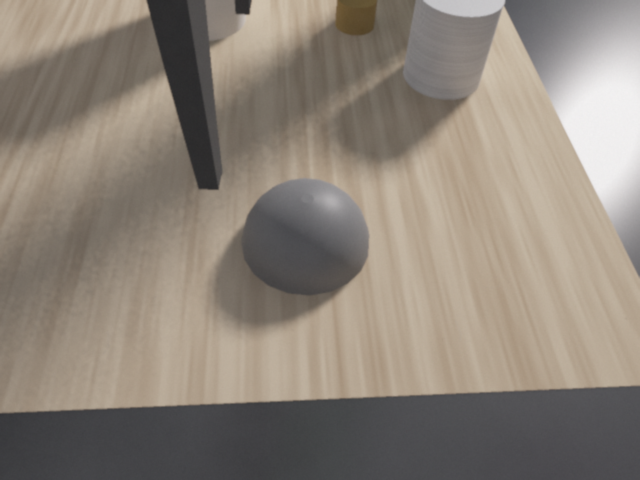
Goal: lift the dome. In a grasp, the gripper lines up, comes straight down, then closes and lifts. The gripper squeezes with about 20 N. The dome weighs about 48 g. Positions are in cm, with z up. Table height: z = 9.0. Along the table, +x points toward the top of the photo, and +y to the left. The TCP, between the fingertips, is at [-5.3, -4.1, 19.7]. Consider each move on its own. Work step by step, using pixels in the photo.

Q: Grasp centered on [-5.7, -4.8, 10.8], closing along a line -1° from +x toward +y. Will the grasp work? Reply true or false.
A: Open fingertips: [247, 325] and [264, 172]
Their height above the table: 1.8 cm
Way in: clear.
The fingers overlap it by 0.9 cm from their tips.
They only catch its edge, so the first finger pushes it aside.
Answer: false

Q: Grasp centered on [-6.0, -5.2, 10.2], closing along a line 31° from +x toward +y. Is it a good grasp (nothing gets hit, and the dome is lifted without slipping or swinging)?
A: Open fingertips: [221, 191] and [313, 326]
Their height above the table: 1.2 cm
Way in: clear.
The fingers overlap it by 1.2 cm from their tips.
They meet a corner or a slope.
That's too steep for friction to hold.
Answer: No.
